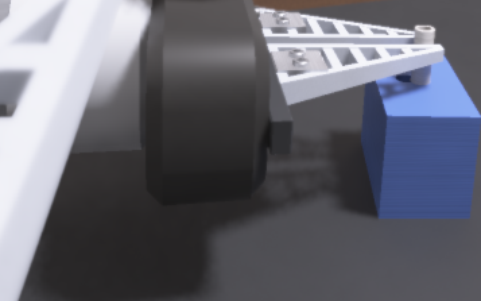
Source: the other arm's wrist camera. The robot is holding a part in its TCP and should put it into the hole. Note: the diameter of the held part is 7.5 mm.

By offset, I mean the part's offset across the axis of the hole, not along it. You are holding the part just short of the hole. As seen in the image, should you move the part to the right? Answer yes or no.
No
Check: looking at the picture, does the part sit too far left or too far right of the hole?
Too far right
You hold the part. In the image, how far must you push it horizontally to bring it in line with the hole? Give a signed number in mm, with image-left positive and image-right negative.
+5.6 mm
